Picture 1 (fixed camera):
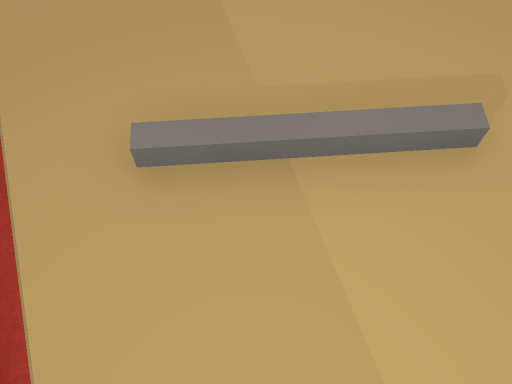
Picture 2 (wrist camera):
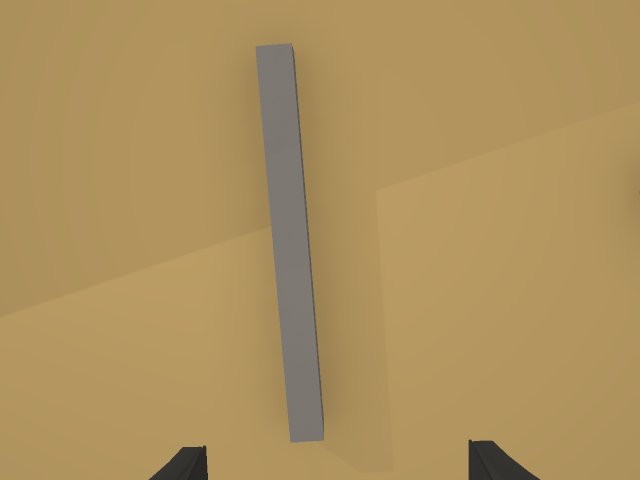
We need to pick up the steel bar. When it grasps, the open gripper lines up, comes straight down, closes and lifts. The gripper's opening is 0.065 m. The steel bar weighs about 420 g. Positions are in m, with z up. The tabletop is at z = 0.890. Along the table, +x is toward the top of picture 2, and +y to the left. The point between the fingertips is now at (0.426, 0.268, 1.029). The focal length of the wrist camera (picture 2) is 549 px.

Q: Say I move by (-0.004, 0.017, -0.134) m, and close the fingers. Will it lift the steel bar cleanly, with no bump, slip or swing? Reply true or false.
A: true

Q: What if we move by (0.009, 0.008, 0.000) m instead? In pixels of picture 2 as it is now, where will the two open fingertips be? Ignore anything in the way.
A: (175, 431) and (437, 425)

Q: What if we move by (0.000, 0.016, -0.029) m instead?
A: (177, 415) and (391, 410)

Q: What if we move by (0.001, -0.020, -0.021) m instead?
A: (292, 423) and (520, 418)
